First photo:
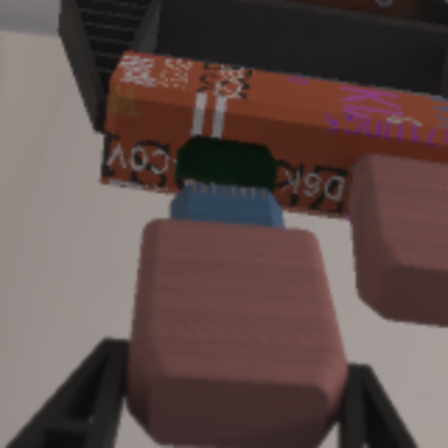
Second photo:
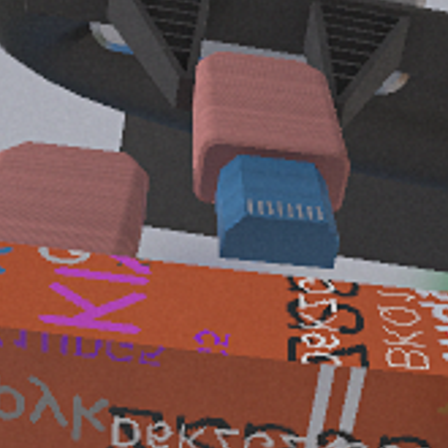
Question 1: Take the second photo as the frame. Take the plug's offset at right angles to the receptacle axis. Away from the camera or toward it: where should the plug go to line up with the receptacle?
Away from it
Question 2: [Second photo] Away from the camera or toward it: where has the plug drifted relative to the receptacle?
Toward it
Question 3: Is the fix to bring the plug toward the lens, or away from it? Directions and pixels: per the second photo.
Away from the lens, 1.5 mm.
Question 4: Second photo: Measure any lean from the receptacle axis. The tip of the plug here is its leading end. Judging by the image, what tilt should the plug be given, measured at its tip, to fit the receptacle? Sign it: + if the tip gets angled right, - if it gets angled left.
-4.2°
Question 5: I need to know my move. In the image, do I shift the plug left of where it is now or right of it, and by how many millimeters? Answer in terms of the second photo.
Right of it, 0.8 mm
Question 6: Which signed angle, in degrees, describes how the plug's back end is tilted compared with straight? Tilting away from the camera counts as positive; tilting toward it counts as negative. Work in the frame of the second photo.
-2.9°
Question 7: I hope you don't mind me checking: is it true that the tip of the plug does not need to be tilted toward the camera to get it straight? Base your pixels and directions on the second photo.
No
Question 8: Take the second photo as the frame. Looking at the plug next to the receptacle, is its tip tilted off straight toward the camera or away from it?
Its tip is tilted off away from the camera.
